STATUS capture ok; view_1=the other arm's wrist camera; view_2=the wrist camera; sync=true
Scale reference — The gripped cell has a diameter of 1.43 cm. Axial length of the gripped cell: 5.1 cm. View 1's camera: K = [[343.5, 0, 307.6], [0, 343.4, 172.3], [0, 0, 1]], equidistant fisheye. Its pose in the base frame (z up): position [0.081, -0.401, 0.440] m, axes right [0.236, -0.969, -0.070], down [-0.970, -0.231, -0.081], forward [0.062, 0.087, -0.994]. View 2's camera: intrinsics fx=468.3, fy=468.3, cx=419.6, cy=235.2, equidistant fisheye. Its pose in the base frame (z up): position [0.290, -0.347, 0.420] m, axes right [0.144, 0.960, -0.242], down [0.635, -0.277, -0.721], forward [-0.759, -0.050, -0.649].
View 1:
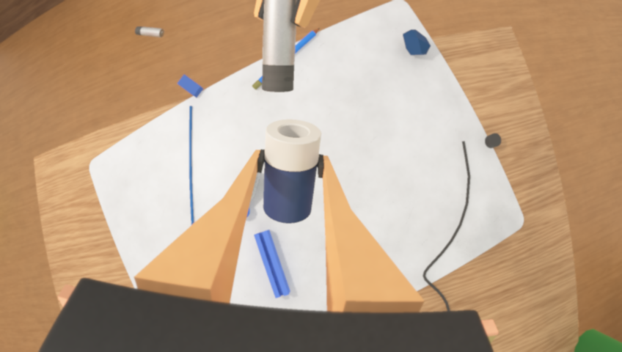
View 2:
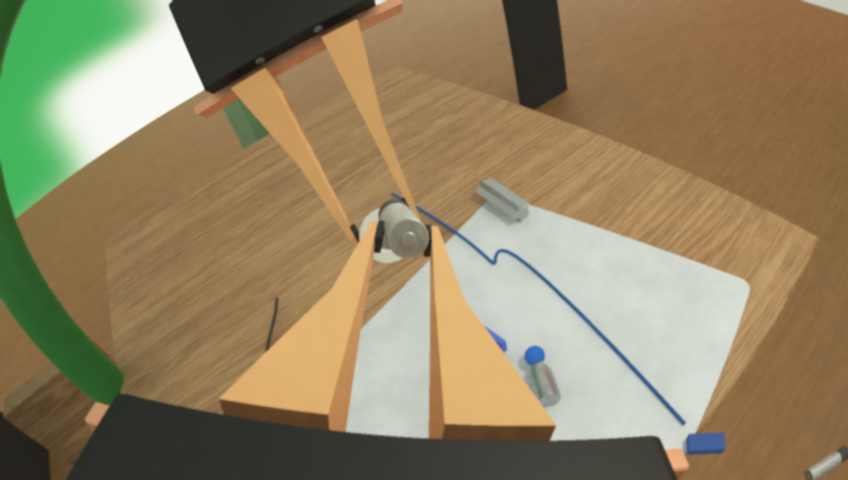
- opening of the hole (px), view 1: [293, 130]
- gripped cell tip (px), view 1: [277, 90]
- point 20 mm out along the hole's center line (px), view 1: [297, 92]
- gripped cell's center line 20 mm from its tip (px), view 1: [279, 46]
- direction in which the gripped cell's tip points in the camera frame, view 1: [-0.05, 0.93, 0.37]
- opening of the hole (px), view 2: [387, 235]
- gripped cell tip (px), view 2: [394, 214]
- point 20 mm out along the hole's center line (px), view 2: [384, 238]
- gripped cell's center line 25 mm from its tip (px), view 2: [400, 225]
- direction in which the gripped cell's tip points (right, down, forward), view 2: [-0.15, -0.21, 0.97]
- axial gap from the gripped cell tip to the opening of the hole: 23.0 mm
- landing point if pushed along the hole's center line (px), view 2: [395, 213]
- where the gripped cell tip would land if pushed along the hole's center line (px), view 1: [274, 135]
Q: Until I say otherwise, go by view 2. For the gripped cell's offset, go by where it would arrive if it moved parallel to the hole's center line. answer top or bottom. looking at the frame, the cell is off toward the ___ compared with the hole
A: top
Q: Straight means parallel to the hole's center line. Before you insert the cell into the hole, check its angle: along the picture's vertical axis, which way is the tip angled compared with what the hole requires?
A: Up
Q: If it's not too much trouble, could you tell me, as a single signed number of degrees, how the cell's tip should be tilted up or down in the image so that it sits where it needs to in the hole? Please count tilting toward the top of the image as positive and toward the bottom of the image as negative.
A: -8°
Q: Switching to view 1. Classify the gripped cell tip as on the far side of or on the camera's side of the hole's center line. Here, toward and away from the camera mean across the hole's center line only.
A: camera's side
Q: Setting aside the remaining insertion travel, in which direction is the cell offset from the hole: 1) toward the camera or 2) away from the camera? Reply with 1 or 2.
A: 1
